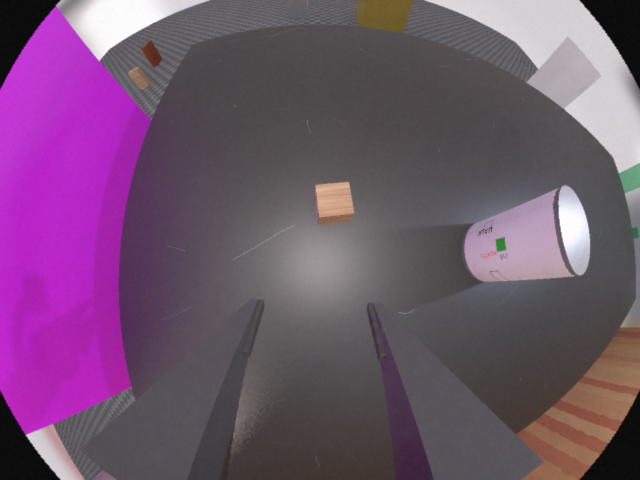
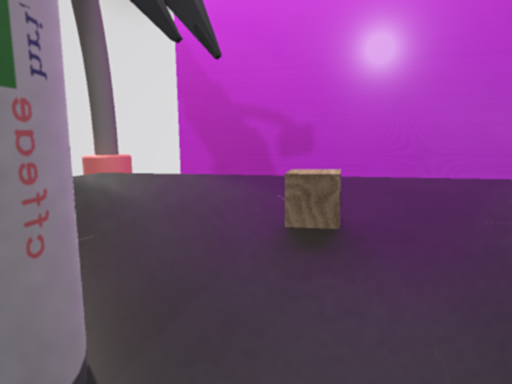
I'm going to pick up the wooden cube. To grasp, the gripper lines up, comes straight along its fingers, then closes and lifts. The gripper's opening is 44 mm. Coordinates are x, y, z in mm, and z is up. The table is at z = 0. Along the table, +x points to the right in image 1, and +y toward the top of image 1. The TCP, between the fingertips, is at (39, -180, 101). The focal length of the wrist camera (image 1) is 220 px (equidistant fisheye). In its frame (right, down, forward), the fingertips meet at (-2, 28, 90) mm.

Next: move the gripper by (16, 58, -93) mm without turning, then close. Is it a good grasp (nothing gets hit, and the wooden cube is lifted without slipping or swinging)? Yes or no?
No

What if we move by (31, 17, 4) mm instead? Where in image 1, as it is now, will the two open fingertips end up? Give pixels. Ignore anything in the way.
(336, 262) and (433, 263)

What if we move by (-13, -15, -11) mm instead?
(244, 328) and (333, 334)
